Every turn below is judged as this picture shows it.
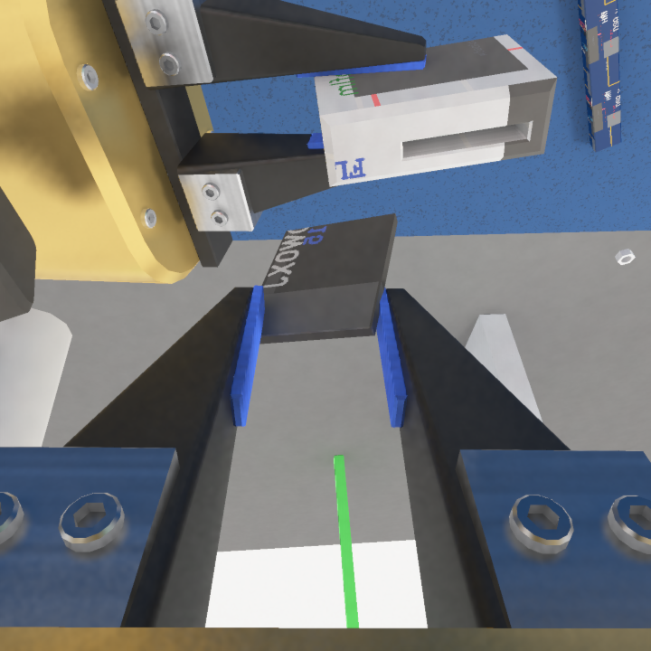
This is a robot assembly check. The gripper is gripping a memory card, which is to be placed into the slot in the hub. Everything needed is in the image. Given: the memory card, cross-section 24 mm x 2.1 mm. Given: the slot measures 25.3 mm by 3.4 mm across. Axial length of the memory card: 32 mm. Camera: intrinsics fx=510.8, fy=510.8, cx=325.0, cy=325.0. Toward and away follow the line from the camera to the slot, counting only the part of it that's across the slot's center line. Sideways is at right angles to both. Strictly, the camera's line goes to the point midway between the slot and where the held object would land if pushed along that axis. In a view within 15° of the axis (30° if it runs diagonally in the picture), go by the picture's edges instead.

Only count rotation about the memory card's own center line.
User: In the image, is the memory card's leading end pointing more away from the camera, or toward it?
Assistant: Away

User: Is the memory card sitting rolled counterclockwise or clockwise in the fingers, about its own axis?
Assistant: Counterclockwise
